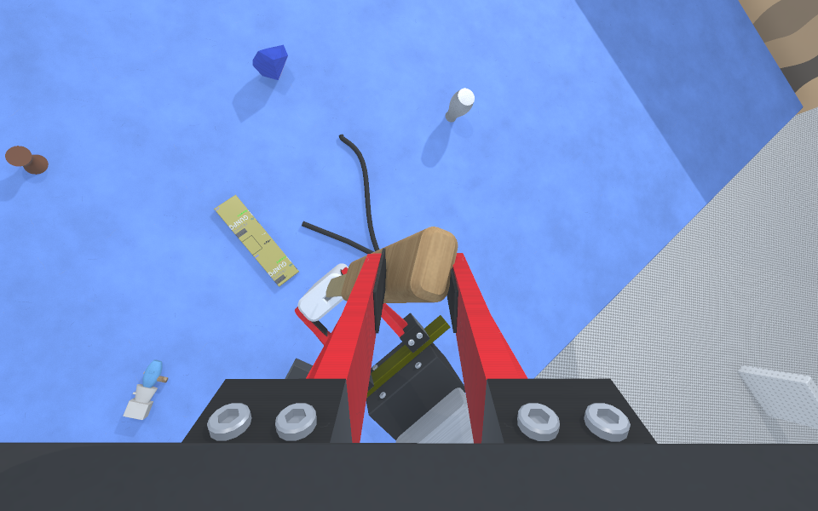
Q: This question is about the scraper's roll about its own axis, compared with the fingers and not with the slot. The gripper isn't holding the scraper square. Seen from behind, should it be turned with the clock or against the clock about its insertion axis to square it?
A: It should be turned against the clock.
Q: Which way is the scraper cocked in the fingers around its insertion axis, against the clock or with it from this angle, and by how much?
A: With the clock, 15°
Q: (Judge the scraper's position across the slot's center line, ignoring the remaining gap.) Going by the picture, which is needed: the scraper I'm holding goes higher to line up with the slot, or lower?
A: lower
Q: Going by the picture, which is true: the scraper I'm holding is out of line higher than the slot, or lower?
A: higher
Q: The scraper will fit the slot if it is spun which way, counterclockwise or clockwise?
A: clockwise
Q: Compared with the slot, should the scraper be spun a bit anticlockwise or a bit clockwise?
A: clockwise
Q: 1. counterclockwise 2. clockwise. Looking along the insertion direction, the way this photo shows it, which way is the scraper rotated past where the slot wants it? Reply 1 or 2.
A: 1
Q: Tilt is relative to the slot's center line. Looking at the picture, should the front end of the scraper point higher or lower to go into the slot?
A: higher
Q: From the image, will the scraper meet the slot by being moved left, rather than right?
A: No
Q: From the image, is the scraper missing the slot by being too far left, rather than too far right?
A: Yes
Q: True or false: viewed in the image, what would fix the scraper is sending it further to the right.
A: True
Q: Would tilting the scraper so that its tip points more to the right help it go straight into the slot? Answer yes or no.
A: yes
